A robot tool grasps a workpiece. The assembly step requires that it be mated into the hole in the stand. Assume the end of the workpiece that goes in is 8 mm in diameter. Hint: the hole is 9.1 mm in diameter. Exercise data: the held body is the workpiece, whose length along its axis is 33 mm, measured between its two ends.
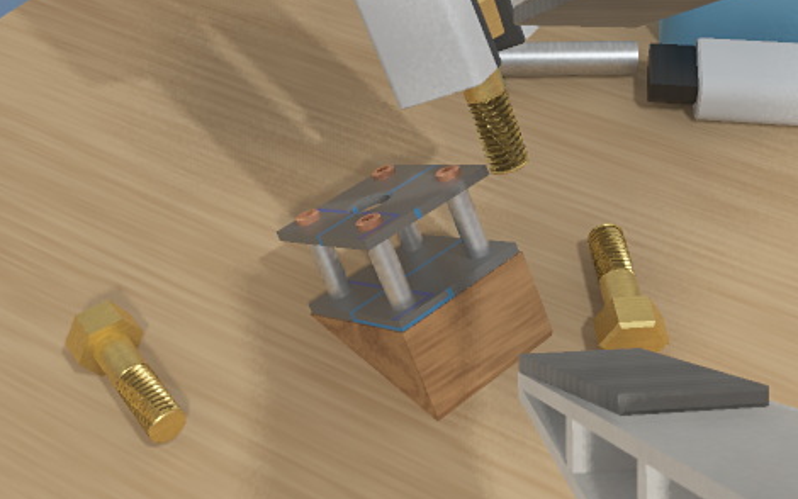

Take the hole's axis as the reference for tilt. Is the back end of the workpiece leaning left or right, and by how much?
Right, 2°

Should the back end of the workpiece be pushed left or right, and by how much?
Left, 2°

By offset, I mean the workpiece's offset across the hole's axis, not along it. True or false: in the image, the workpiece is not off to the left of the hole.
True

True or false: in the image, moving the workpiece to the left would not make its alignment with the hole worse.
True

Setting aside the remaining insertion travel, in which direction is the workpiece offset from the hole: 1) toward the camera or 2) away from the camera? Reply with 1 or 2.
1

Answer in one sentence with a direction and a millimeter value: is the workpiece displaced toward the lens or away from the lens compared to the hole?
It is displaced 20 mm toward the lens.

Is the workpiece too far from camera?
No
